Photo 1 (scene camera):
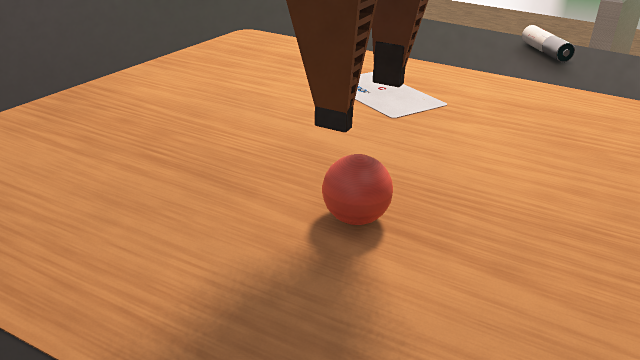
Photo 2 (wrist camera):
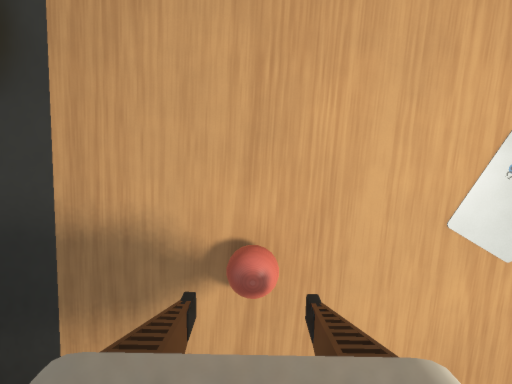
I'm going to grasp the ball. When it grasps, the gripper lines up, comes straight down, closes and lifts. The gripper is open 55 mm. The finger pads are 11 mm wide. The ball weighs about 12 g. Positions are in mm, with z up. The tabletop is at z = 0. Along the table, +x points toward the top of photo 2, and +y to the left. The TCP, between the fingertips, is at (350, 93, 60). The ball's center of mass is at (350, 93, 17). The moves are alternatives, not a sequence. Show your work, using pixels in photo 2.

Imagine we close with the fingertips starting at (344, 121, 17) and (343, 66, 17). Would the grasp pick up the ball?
Open fingertips: (209, 279) and (295, 281)
Their height above the table: 17 mm
Way in: clear.
The fingers overlap it by 17 mm from their tips.
Width at the pads: 33 mm
Once gripped, the pads press on it head-on.
Weight: about 12 g
Center of mass: (252, 271), 6 mm horizontally from the middle of where it's gripped
The pads can hold that.
Answer: Yes.

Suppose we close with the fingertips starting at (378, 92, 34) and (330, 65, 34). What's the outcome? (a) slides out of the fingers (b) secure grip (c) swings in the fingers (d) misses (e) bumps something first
Open fingertips: (254, 236) and (299, 315)
Their height above the table: 34 mm
Way in: clear.
Between the pads: nothing. They close 4 mm short of it.
Answer: d

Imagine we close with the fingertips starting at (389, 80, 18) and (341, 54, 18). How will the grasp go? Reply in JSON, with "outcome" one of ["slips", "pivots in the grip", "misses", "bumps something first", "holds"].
Open fingertips: (273, 211) and (314, 285)
Their height above the table: 18 mm
Way in: clear.
Between the pads: nothing. They close 8 mm to the side of it.
Answer: {"outcome": "misses"}

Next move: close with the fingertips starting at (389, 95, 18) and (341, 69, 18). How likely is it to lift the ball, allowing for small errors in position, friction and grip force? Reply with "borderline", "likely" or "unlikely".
Open fingertips: (248, 210) and (290, 284)
Their height above the table: 18 mm
Way in: clear.
The fingers overlap it by 11 mm from their tips.
They only catch its edge, so the first finger pushes it aside.
Answer: unlikely
